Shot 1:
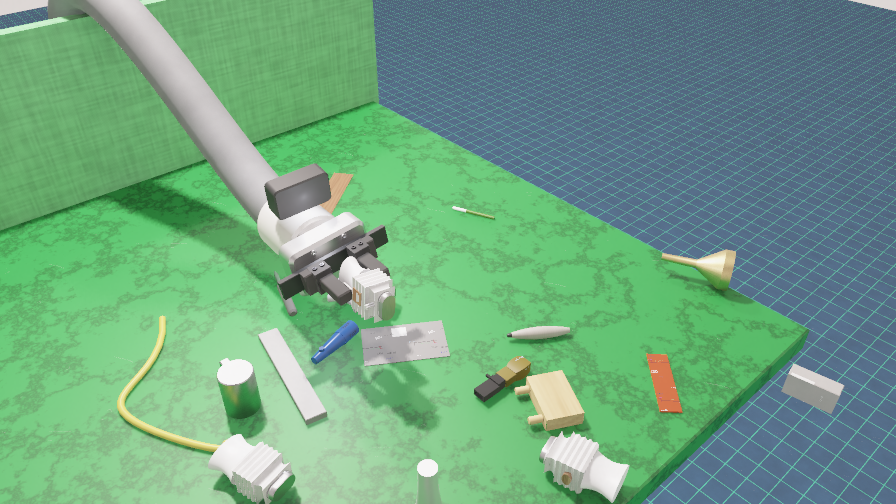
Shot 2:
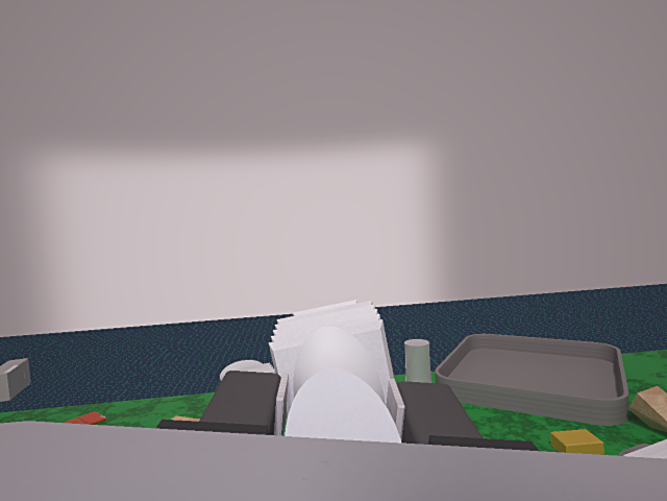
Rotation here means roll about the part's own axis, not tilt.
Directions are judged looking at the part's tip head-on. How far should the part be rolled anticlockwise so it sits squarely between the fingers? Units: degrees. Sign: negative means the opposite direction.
16
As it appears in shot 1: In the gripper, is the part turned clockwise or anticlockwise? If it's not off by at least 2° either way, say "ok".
Clockwise
